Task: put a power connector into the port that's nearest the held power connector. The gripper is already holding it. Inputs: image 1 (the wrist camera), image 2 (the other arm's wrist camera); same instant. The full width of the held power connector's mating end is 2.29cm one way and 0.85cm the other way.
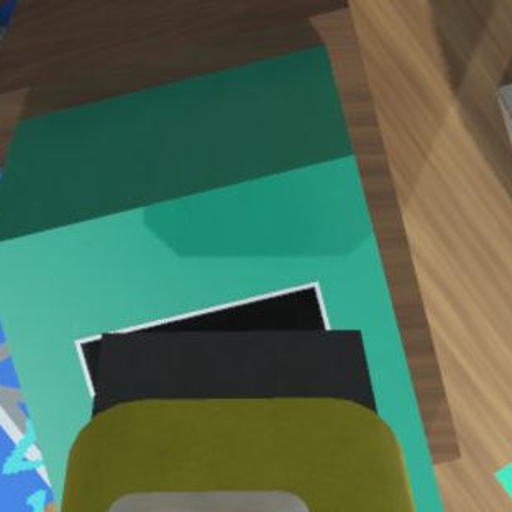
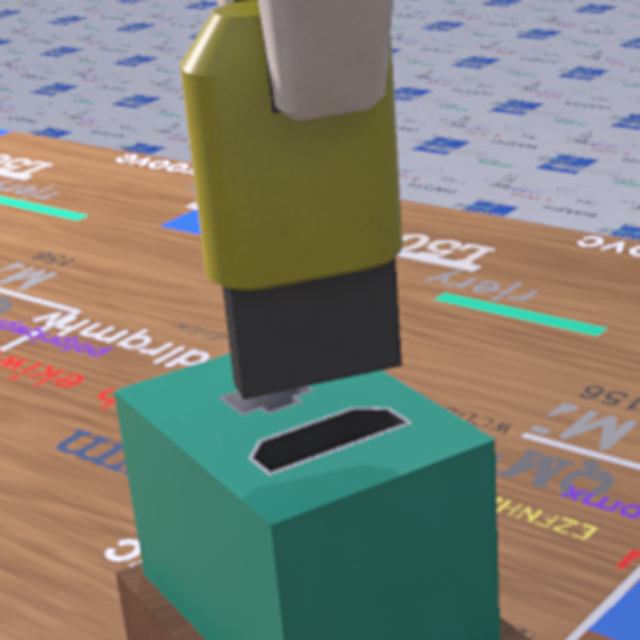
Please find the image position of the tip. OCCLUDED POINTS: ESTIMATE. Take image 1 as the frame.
(231, 374)
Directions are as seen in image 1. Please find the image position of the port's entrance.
(208, 356)
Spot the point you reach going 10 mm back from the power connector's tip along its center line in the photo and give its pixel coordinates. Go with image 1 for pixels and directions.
(233, 433)
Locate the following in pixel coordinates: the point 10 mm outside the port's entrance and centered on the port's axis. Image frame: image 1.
(209, 409)
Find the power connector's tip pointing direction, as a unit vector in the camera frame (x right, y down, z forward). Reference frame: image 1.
[-0.01, -0.19, 0.98]
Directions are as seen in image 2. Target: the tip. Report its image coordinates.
(314, 371)
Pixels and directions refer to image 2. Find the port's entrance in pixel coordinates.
(324, 435)
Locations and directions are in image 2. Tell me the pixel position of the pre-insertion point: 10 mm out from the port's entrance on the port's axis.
(319, 374)
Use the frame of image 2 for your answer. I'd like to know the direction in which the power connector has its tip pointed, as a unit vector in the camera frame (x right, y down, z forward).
[0.09, 0.88, 0.47]
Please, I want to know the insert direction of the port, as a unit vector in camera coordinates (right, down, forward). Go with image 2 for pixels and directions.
[0.09, 0.88, 0.47]
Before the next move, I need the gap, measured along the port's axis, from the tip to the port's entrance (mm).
13.2
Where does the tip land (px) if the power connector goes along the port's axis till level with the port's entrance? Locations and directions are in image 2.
(322, 454)
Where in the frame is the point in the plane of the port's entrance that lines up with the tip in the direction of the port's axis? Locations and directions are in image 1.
(228, 307)
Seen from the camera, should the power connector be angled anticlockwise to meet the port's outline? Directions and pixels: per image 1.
Yes
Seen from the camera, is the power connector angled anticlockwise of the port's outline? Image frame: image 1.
No
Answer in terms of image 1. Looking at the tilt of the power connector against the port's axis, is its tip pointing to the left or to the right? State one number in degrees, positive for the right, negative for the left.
0
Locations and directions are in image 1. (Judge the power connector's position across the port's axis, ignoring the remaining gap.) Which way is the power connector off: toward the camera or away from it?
Toward the camera, 5.1 mm.
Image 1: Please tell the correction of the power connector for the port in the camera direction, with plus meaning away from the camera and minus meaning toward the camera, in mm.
+5.1 mm
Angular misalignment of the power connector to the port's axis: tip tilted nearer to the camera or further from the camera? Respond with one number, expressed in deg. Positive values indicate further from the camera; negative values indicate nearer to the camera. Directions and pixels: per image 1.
0
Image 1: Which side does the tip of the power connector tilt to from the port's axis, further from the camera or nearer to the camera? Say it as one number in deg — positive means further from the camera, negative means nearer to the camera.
0
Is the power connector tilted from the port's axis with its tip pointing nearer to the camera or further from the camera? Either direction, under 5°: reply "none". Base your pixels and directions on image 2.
none
